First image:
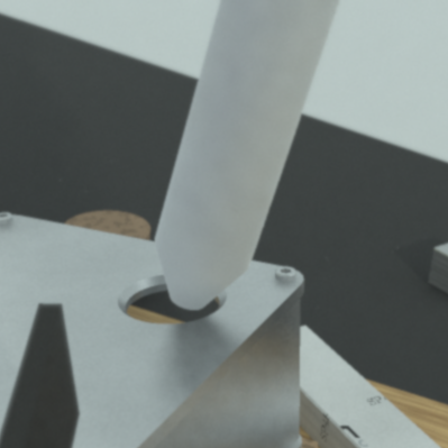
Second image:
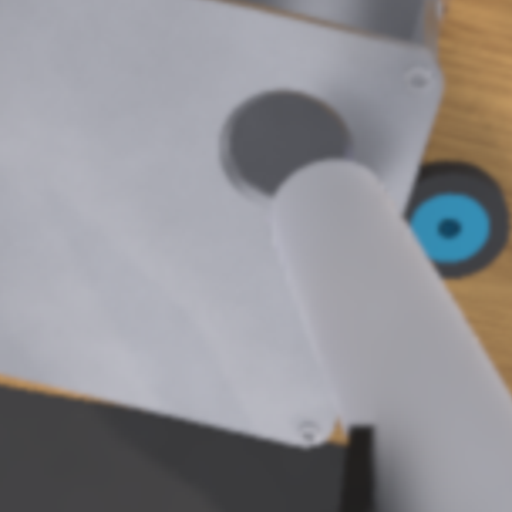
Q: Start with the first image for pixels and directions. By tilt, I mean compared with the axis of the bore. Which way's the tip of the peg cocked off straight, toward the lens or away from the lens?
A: Away

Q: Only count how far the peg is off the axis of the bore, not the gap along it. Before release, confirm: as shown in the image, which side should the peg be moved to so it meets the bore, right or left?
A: Left

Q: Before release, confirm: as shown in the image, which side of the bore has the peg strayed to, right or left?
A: Right

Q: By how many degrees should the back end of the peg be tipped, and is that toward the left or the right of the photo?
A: 17°, toward the left.

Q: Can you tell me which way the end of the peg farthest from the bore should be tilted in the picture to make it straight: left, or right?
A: Left

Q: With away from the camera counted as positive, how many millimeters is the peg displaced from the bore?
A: -7.4 mm

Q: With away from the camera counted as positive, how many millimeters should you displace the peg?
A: 7.4 mm
